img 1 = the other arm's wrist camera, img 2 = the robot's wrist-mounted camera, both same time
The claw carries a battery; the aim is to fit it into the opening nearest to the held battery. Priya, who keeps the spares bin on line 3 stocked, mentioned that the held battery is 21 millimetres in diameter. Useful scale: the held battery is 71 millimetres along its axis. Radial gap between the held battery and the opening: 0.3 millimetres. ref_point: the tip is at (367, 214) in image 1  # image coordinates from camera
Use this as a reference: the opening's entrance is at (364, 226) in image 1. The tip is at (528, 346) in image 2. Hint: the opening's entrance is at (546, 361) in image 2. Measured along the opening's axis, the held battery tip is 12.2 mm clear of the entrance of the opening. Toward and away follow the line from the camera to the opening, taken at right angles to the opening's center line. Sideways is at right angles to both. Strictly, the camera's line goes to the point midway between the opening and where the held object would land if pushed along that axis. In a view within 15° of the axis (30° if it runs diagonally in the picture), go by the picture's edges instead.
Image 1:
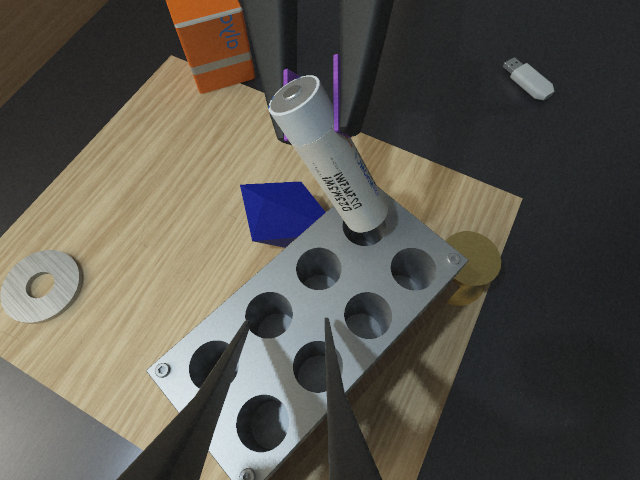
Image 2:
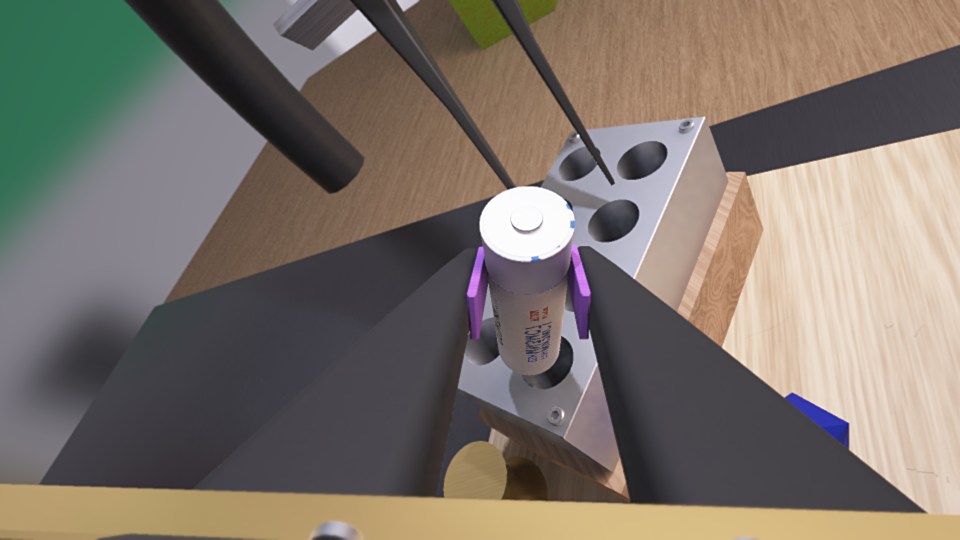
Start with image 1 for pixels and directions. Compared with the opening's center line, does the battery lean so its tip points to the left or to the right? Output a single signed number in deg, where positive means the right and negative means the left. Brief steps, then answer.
Tip at (367, 214)
50 mm back along its center line: (318, 135)
If it were straight, that would be at (379, 149)
The difference has a component of 64.4 px to the left
At about 2.66 px/mm, that's 64.4 / 2.66 = 24.2 mm
Its back end leans asin(24.2 / 50) = 29° that way, so its tip points to the right
Final answer: 29
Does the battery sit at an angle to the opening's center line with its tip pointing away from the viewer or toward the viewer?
Toward
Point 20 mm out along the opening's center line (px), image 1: (368, 206)
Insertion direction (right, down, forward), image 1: [0.01, 0.42, 0.91]
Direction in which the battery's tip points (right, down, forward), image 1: [0.45, 0.57, 0.68]
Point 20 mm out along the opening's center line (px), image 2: (517, 336)
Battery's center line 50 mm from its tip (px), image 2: (527, 269)
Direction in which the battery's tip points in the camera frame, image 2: [0.09, 0.53, 0.84]
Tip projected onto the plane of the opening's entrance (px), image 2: (545, 361)
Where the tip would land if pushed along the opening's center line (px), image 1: (364, 226)
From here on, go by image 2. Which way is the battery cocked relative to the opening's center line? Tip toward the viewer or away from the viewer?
Away
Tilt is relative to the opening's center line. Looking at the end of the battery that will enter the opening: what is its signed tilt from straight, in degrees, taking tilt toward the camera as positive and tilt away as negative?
-25°
